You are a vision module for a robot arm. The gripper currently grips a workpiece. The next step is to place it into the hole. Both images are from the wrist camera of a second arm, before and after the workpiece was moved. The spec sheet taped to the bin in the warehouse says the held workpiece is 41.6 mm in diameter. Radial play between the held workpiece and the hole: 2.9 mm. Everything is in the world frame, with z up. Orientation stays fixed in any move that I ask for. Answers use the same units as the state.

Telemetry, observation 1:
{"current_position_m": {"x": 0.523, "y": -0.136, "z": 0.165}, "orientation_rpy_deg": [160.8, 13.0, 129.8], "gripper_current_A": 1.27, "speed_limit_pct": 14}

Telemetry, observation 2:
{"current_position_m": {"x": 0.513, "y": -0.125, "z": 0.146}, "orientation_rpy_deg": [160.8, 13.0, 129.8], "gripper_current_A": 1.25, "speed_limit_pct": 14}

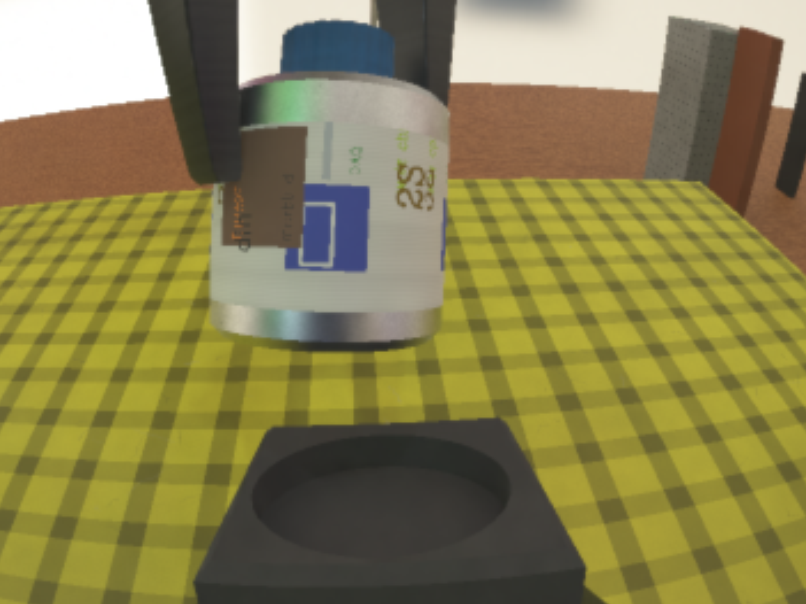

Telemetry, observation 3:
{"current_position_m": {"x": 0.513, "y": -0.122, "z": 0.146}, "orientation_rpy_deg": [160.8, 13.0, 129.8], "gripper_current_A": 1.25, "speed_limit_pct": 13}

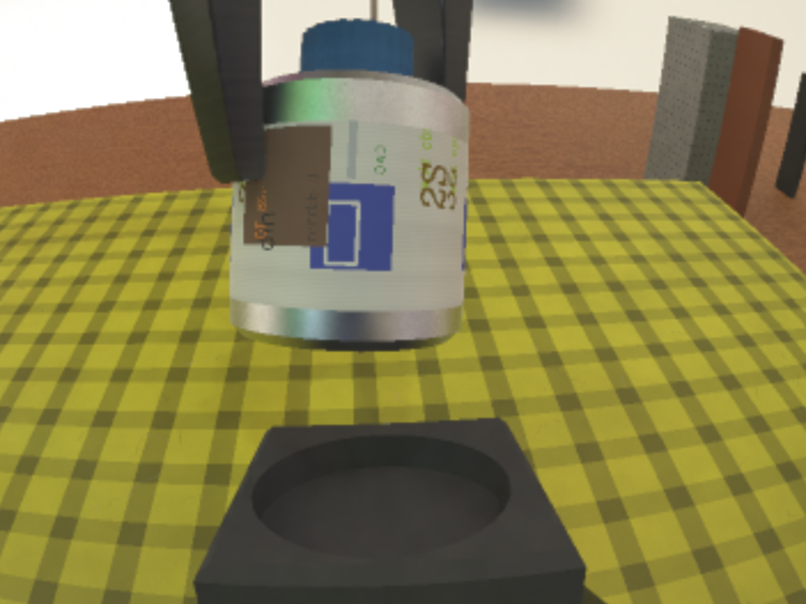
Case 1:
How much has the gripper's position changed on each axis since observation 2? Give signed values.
{"x": 0.000, "y": 0.003, "z": 0.000}

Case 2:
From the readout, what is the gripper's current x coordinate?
0.513

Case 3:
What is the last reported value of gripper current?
1.25 A
